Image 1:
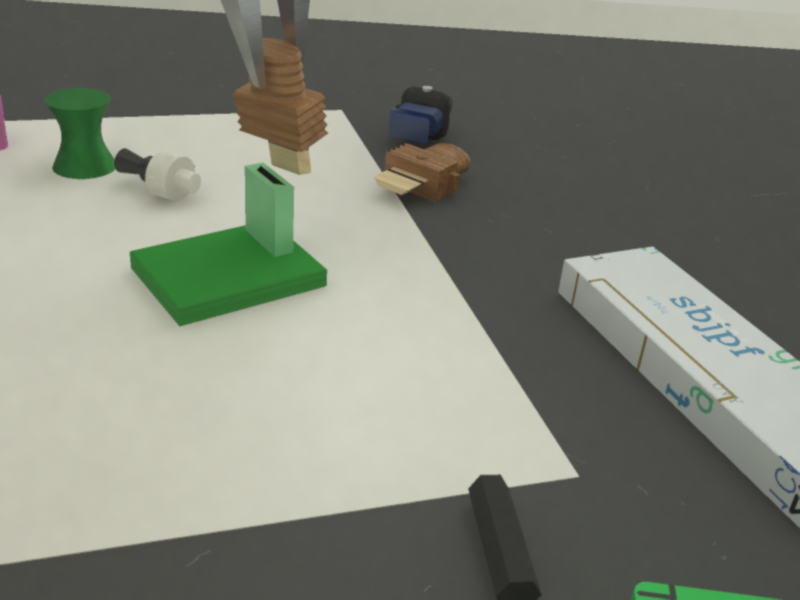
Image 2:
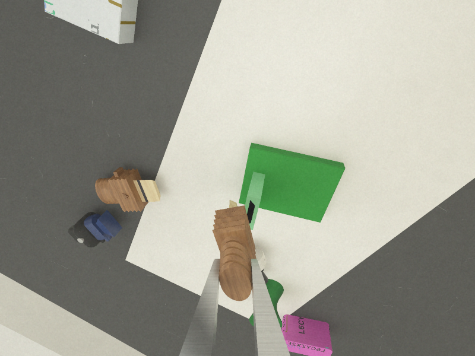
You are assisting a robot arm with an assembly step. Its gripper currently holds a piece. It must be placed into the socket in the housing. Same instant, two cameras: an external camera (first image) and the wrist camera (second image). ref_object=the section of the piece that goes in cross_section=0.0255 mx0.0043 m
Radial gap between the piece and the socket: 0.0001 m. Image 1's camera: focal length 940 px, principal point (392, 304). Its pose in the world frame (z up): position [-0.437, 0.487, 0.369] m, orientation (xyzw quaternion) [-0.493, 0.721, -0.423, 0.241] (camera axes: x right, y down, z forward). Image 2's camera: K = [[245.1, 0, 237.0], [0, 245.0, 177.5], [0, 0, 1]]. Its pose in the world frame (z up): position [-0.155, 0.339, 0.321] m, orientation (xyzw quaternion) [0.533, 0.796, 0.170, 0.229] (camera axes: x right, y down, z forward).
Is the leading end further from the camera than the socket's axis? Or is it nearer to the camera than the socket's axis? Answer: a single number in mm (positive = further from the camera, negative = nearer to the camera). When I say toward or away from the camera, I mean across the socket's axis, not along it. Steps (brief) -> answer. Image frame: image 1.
Image 1: leading end at (288, 168), socket at (269, 176)
Image 2: leading end at (236, 212), socket at (250, 213)
Let g be the gap along the axis, d the offset away from image 1's camera, and s the offset to the right in image 1
s ≈ 9.3 mm
In image 1 it looks 3.9 mm out along the axis: 0.91 g + 0.41 d = 3.9
In image 2 it looks -10.4 mm across the axis (right is positive): -0.49 d - 0.87 s = -10.4
Solving: g = 2.2 mm, d = 4.7 mm
=> 4.7
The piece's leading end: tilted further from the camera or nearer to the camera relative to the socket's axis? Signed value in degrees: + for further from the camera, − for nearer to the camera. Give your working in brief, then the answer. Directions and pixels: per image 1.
If it were straight, the piece would be seen about 66° from end-on
It's seen about 59° from end-on
Its back end leans 66 - 59 = 7° nearer to the camera, so its leading end points further from the camera
=> 7
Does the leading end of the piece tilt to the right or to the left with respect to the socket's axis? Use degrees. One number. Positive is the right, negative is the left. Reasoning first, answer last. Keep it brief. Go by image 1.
Leading end at (288, 168)
50 mm back along its center line: (275, 73)
If it were straight, that would be at (289, 67)
The difference has a component of 14.1 px to the left
At about 2.21 px/mm, that's 14.1 / 2.21 = 6.4 mm
Its back end leans asin(6.4 / 50) = 7° that way, so its leading end points to the right
=> 7
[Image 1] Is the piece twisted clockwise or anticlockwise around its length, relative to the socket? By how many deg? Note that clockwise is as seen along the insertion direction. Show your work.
Across its leading end, its midline runs from (270, 161) to (306, 174)
Matched to the socket, that would run from (277, 158) to (300, 178)
So it's rolled about 21° anticlockwise
=> anticlockwise, 21°
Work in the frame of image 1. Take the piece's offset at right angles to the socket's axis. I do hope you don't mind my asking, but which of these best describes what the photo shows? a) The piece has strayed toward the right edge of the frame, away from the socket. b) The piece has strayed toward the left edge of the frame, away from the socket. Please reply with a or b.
a
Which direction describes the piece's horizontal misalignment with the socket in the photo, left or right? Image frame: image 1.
Right
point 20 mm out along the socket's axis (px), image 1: (269, 137)
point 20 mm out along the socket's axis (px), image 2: (245, 232)
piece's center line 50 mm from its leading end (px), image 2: (235, 265)
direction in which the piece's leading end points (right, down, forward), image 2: [0.00, -0.50, 0.87]
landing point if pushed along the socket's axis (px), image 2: (236, 210)
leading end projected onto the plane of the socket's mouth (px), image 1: (288, 172)
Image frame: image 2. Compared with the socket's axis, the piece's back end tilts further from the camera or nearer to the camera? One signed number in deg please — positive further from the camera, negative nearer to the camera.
-4
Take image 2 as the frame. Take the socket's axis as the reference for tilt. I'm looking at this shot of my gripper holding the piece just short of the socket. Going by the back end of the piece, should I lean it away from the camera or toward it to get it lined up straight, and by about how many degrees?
Away from the camera, 4°
